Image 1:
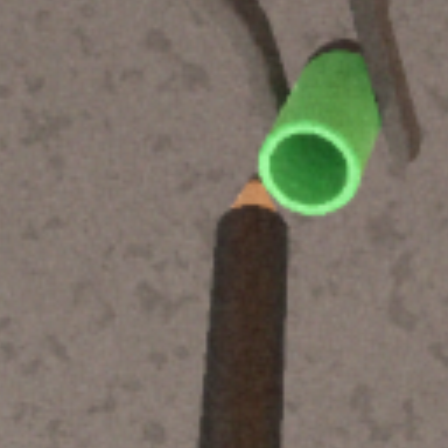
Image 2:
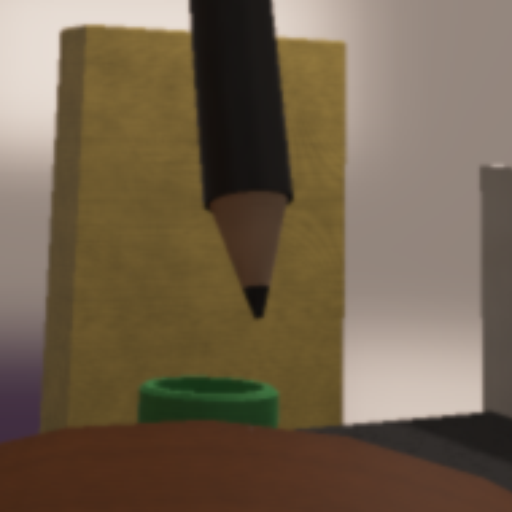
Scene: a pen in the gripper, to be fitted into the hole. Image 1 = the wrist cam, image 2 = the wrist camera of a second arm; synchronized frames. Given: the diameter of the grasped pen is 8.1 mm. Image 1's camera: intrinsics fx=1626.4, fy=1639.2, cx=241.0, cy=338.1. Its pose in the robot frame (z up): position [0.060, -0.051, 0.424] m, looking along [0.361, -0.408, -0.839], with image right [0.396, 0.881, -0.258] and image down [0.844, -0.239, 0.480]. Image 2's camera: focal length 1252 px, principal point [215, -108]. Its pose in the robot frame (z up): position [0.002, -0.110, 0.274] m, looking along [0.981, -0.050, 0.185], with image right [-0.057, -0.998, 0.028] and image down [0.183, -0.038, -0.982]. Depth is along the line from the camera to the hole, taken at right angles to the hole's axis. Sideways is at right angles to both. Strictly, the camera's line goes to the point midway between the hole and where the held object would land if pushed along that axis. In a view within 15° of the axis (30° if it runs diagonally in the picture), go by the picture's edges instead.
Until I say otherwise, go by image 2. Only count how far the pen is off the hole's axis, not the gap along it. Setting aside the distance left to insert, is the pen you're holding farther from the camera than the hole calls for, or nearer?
Nearer
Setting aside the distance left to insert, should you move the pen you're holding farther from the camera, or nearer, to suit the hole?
Farther
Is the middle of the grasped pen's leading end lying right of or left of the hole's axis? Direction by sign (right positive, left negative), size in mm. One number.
4.1
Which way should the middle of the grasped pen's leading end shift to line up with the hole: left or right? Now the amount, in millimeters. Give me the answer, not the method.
left, 4.1 mm
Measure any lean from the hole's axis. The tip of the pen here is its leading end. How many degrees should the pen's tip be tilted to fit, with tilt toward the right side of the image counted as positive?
-6°
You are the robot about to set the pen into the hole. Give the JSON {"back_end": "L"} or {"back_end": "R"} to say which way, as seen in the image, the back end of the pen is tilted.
{"back_end": "L"}
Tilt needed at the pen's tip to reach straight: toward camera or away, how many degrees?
Away, 15°
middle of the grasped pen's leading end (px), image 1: [255, 176]
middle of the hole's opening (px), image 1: [308, 169]
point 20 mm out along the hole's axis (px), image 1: [269, 253]
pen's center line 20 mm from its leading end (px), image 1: [248, 296]
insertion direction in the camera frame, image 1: [0.24, -0.53, 0.81]
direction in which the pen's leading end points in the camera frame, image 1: [0.04, -0.70, 0.71]
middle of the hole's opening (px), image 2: [208, 385]
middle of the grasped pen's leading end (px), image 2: [258, 317]
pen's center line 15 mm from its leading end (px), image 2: [243, 145]
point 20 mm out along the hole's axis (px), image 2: [216, 148]
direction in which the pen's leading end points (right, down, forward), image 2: [0.08, 0.87, -0.48]
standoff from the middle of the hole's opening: 5.9 mm
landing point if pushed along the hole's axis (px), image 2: [257, 392]
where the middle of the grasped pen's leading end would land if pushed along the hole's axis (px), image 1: [267, 153]
